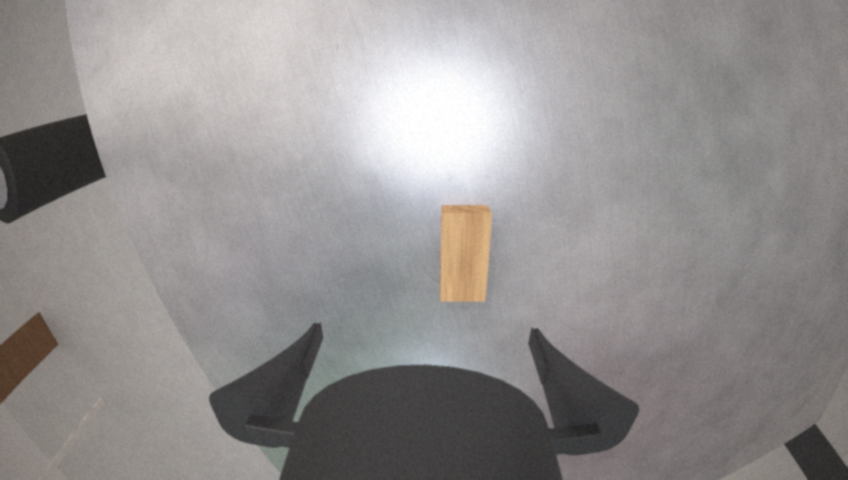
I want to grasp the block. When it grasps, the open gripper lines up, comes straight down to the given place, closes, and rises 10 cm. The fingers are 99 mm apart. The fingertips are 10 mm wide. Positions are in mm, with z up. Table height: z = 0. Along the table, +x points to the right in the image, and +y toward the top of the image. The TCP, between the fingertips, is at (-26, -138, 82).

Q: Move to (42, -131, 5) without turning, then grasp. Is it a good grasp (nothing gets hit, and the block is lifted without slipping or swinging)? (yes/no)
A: no

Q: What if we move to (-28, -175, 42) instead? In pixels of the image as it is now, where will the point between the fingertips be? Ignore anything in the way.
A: (422, 343)

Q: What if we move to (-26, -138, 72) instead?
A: (426, 322)

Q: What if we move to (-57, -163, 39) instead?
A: (374, 323)

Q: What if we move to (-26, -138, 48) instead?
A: (426, 297)
